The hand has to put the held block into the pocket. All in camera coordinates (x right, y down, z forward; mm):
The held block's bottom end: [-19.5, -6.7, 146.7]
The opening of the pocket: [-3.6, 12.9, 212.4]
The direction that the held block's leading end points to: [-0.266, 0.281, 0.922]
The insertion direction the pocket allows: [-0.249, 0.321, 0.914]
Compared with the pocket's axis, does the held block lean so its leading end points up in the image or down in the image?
up
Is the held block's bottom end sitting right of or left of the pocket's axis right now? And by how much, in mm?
32.4 mm left
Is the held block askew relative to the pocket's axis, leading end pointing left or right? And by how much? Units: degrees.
1.0° left
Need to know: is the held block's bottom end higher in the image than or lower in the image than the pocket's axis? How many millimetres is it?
3.3 mm lower
